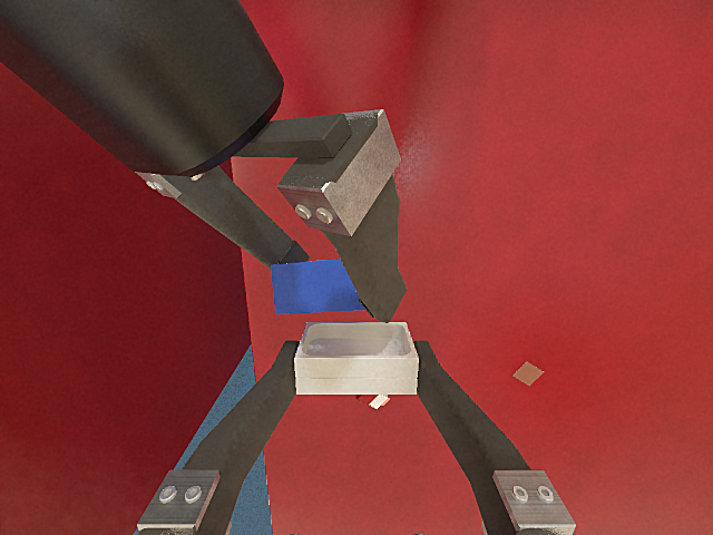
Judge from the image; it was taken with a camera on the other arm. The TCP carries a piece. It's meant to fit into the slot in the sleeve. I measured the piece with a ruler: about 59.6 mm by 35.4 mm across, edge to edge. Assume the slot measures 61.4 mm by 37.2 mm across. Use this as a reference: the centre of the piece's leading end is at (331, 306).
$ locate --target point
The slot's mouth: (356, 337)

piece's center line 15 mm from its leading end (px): (329, 281)
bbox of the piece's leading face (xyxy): [271, 298, 384, 315]
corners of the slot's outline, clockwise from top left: (310, 323), (402, 323), (413, 355), (299, 355)
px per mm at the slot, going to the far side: 0.9
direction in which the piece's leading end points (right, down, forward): [0.09, 1.00, 0.04]
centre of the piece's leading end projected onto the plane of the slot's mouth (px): (332, 334)
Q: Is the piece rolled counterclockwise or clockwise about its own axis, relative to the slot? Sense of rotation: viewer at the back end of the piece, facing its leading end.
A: clockwise
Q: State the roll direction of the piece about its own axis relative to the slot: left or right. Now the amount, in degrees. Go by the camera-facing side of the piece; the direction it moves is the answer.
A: 11° left
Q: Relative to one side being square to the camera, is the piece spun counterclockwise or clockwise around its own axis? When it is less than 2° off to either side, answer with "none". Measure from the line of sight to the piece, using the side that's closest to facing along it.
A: clockwise
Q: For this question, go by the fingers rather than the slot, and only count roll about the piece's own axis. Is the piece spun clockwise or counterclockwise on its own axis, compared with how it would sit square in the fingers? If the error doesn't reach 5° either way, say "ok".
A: counterclockwise
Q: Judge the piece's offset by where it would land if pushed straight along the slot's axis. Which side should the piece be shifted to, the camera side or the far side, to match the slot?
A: The camera side, 5.0 mm.
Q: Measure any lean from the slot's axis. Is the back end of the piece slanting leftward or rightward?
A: It slants leftward.
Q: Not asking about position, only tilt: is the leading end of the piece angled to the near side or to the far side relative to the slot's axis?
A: near side
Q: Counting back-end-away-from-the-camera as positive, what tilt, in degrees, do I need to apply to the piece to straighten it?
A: -15 degrees
